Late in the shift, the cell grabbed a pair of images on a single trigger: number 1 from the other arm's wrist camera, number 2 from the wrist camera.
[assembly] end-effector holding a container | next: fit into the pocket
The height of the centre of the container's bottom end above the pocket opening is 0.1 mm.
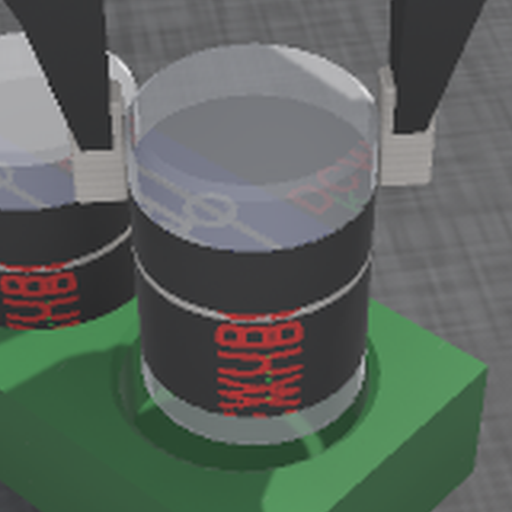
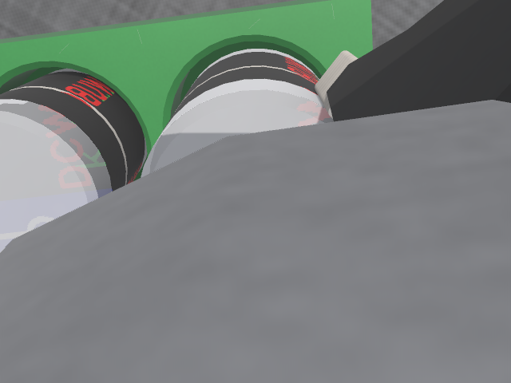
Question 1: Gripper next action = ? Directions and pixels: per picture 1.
It's lined up and straight, so slide it straight in.
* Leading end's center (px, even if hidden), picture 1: (253, 368)
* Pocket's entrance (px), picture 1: (244, 370)
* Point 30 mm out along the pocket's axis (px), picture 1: (243, 262)
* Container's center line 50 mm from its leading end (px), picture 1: (252, 181)
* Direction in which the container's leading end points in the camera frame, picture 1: [0.02, 0.70, 0.72]
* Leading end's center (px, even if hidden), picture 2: (257, 124)
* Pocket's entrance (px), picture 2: (253, 129)
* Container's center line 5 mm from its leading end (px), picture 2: (257, 129)
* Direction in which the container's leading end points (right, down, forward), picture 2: [0.00, -0.38, 0.93]
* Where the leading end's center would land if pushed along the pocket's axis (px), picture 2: (257, 124)
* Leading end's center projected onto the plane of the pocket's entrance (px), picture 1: (253, 369)
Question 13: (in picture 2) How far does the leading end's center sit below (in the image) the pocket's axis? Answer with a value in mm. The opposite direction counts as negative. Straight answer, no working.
-2
